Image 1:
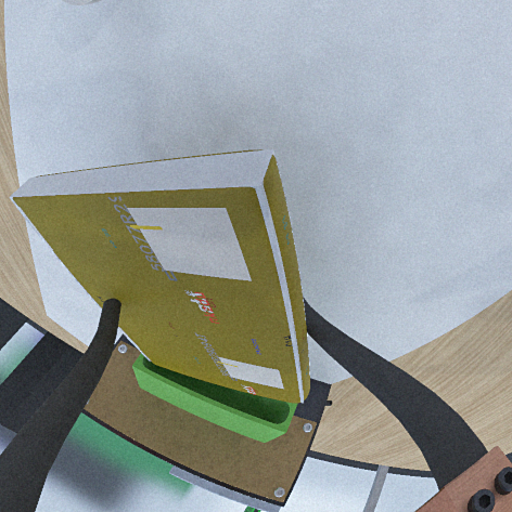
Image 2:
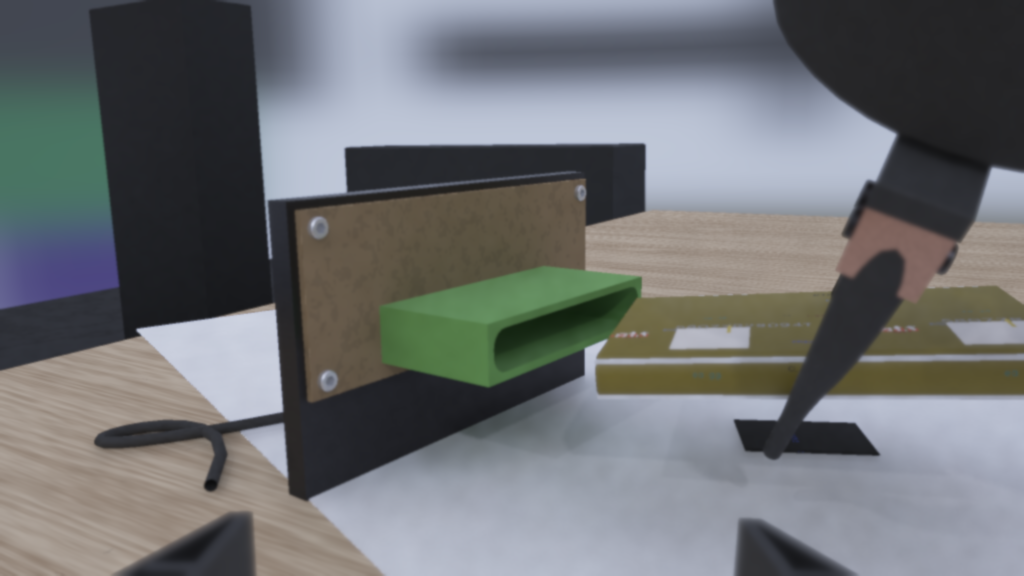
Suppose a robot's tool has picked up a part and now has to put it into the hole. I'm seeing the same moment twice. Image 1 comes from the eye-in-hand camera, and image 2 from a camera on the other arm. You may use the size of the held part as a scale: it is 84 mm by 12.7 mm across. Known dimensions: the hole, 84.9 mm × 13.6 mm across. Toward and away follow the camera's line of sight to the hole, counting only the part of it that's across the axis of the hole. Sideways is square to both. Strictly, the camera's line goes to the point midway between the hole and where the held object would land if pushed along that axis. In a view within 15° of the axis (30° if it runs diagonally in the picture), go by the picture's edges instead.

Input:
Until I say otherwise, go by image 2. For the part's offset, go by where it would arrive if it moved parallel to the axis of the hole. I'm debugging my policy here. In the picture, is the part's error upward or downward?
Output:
Downward
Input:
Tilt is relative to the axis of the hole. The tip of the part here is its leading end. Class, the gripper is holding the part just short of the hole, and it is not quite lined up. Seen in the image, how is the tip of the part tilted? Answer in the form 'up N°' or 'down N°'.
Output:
down 10°
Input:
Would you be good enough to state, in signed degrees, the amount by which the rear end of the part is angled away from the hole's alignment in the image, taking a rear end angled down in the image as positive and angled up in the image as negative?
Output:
-10°
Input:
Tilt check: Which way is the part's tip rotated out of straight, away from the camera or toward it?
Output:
The tip is rotated 19° toward the camera.
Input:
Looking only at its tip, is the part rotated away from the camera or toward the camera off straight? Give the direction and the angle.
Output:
Toward the camera, 19°
